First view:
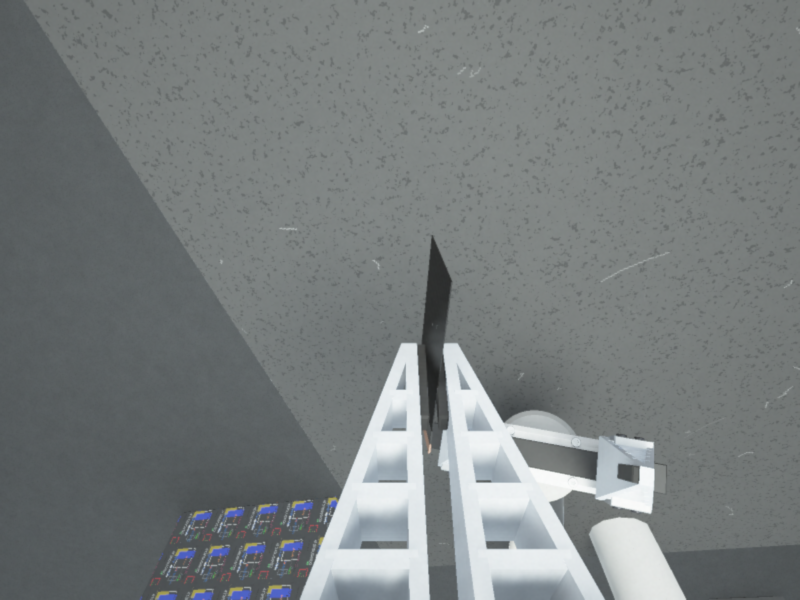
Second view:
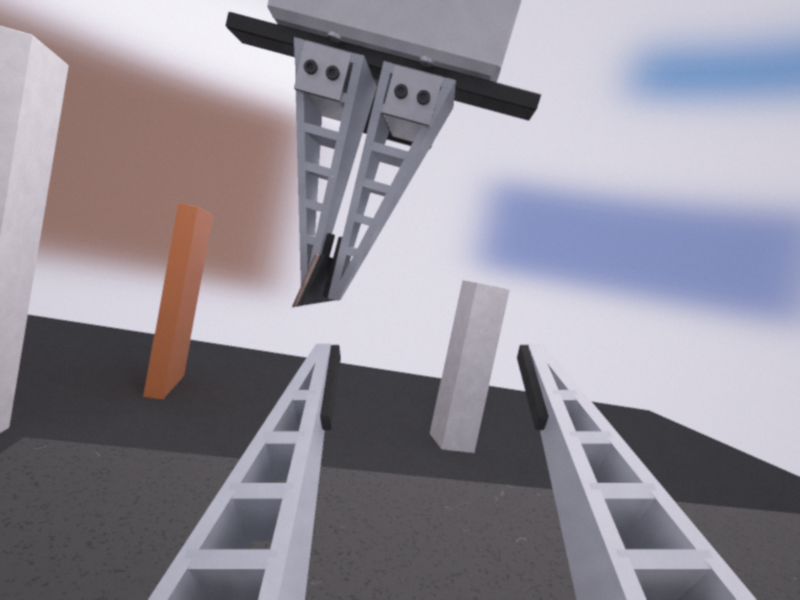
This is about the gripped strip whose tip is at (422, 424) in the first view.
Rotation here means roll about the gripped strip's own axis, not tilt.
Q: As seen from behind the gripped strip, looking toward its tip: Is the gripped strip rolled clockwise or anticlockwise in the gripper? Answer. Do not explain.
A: Anticlockwise
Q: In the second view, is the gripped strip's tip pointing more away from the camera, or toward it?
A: Toward
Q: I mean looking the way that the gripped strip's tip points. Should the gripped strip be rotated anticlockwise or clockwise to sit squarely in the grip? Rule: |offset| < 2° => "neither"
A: Clockwise
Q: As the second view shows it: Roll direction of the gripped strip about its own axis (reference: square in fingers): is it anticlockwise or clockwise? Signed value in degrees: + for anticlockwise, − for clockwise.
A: -9
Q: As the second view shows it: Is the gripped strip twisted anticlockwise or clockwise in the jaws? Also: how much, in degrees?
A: Clockwise, 9°
